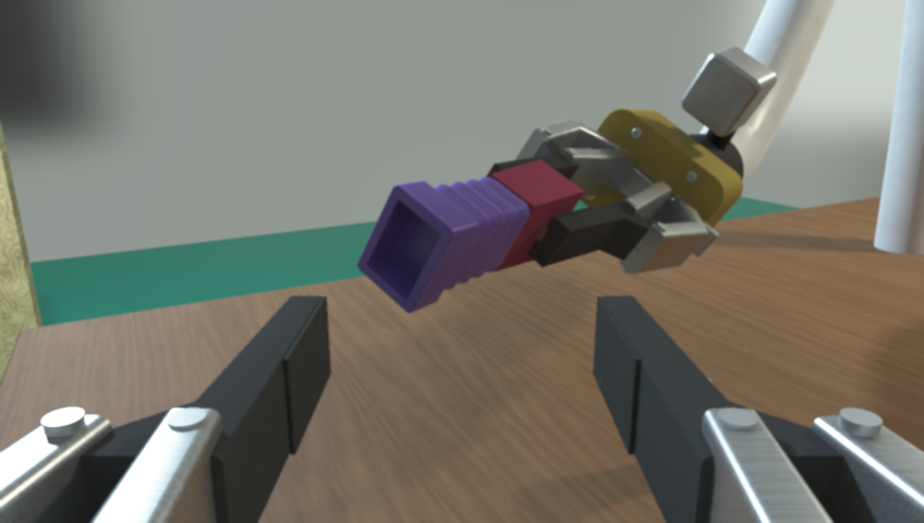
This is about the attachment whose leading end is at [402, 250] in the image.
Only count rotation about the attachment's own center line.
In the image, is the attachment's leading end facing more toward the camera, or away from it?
toward
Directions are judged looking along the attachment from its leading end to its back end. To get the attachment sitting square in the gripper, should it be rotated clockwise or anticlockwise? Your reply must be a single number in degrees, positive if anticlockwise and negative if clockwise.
-4
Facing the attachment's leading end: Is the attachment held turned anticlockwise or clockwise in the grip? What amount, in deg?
anticlockwise, 4 deg
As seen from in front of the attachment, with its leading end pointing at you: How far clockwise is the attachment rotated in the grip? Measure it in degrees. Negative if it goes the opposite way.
-4
